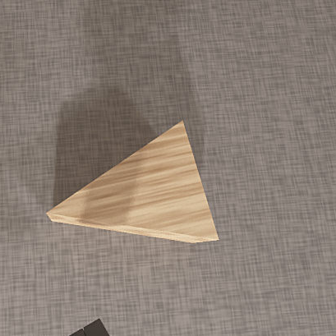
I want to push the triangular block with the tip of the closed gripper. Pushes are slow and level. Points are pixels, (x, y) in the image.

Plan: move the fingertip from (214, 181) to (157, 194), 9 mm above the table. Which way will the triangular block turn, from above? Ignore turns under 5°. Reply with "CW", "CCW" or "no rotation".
no rotation
